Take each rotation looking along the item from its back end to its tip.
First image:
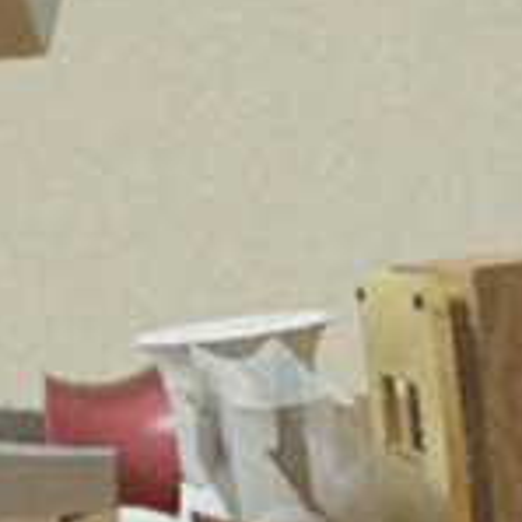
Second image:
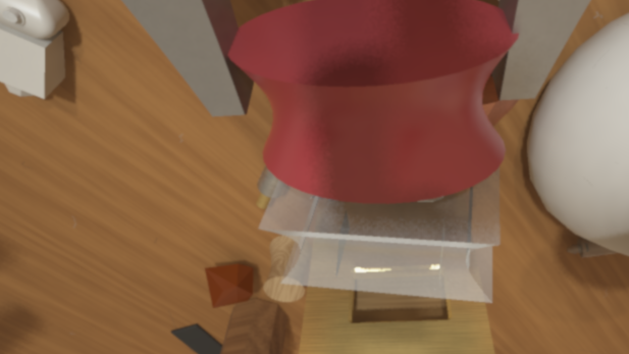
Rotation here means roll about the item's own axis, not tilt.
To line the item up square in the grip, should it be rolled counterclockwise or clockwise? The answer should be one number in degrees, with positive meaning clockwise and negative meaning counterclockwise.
-9

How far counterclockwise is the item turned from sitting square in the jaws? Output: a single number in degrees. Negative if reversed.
-9
